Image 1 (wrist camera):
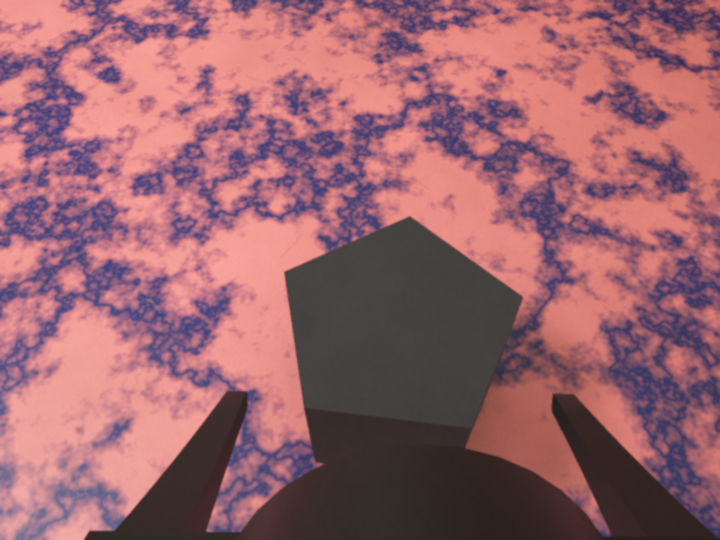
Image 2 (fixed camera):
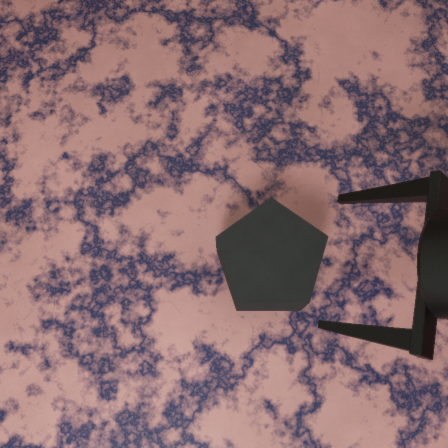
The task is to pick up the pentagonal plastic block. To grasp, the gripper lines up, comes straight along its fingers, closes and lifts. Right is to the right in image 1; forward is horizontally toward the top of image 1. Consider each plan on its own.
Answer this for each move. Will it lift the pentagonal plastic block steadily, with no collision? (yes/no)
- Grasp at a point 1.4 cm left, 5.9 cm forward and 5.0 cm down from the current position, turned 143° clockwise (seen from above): no
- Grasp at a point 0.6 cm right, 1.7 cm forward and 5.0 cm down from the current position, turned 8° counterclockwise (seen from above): yes
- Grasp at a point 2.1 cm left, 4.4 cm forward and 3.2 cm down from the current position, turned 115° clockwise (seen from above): no
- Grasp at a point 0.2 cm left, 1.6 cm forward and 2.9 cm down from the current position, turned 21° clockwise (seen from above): yes
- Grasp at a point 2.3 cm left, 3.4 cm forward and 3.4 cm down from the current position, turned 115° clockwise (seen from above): no
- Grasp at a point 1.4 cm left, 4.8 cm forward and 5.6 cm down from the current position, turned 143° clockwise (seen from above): yes
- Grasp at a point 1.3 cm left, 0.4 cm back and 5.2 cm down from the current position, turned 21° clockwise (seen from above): no
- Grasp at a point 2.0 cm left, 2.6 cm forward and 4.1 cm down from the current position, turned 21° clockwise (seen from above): no
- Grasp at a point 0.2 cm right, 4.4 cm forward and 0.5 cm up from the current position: no
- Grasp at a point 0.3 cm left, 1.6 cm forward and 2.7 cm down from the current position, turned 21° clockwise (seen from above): yes
